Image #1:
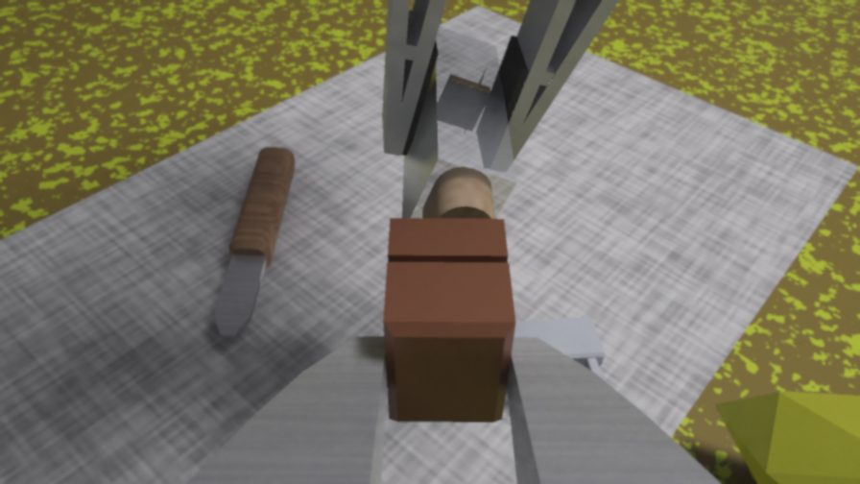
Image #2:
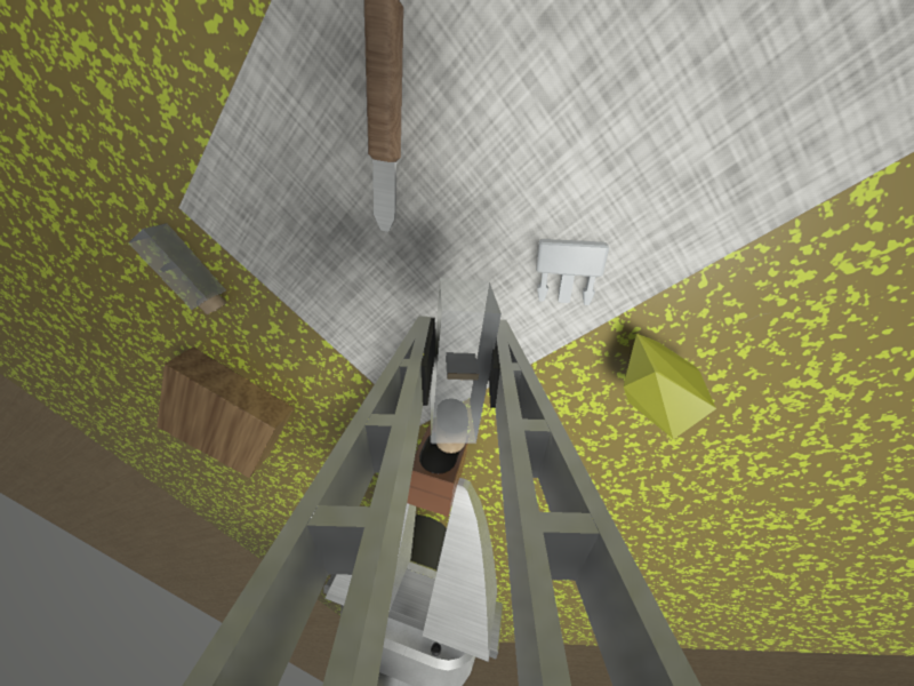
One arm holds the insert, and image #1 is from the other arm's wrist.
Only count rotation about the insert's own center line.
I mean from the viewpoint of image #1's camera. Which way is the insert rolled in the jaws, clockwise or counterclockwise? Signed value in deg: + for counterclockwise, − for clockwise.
-6

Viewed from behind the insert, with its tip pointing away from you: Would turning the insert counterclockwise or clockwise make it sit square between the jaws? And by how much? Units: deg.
Clockwise, 6°

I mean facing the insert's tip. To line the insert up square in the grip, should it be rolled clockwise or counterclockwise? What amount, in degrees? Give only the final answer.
Counterclockwise, 6°

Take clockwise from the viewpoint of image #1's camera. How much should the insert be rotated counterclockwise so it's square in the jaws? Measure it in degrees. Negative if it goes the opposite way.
6
